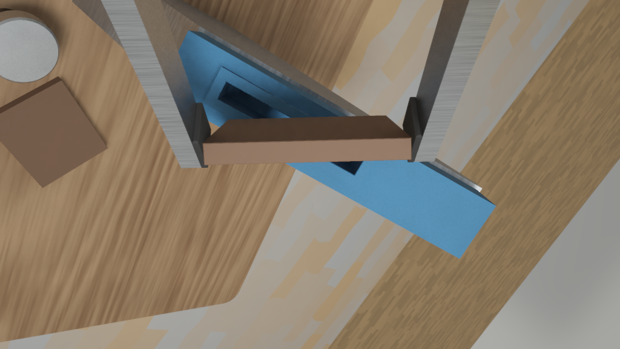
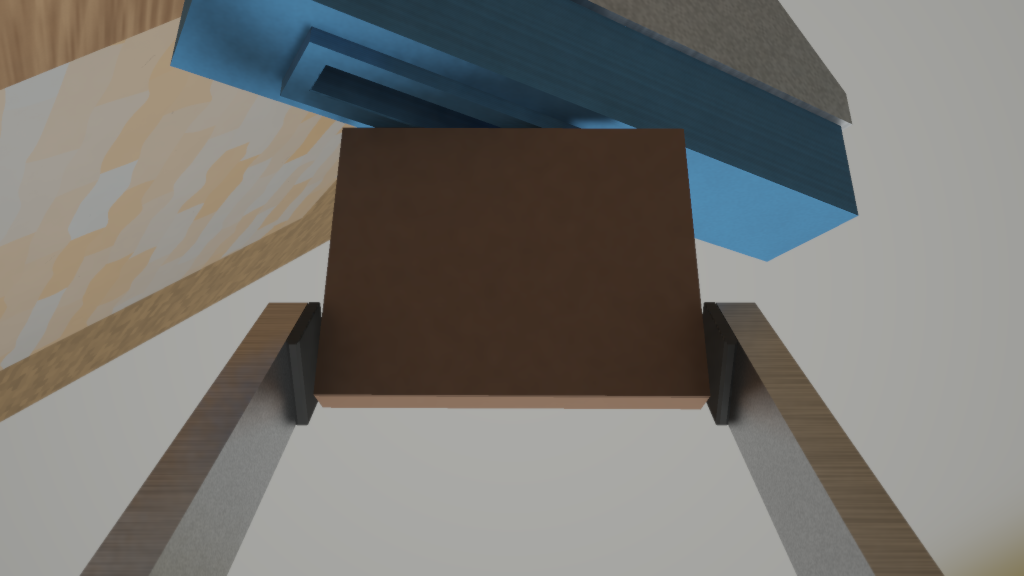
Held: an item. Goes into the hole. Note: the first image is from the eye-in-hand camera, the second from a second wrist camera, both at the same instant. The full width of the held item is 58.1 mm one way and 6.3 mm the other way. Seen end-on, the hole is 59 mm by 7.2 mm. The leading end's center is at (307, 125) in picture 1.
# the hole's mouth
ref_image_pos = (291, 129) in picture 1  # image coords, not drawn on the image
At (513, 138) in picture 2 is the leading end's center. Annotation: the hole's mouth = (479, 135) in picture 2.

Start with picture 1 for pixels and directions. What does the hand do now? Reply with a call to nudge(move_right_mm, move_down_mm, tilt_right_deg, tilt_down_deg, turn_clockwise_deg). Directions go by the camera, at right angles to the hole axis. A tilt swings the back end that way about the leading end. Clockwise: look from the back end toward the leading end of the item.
nudge(-5.8, 1.7, 0, 0, 31)
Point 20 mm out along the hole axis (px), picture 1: (290, 139)
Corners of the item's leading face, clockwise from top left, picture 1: (228, 119), (385, 115), (385, 132), (229, 136)
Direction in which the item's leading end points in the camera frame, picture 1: [-0.01, -0.25, 0.97]
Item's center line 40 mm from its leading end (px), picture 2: (512, 355)
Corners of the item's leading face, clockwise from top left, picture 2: (342, 126), (683, 127), (677, 149), (349, 147)
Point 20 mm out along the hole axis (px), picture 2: (477, 235)
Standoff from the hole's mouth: 1.7 mm
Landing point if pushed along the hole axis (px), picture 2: (513, 129)
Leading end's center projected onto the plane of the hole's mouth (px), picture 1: (307, 125)
